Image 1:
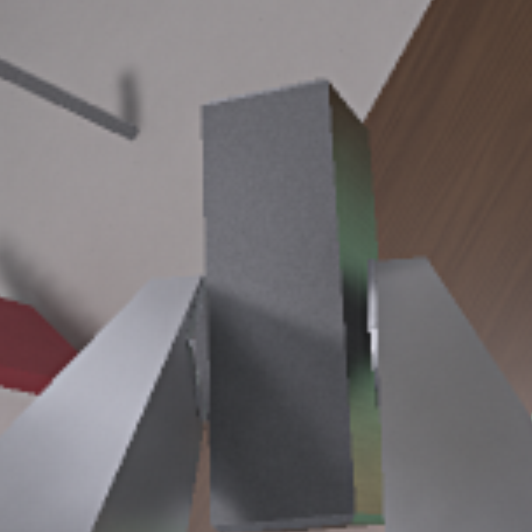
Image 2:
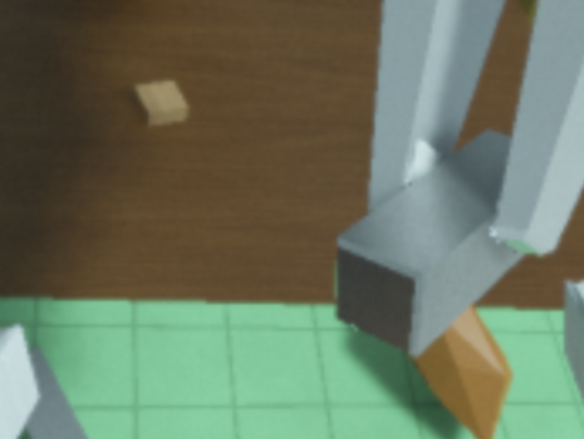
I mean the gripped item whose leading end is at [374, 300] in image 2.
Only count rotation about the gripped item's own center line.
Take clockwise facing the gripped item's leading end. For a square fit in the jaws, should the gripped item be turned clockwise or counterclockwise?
counterclockwise
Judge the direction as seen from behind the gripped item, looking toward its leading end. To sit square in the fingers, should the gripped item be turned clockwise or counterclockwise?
clockwise
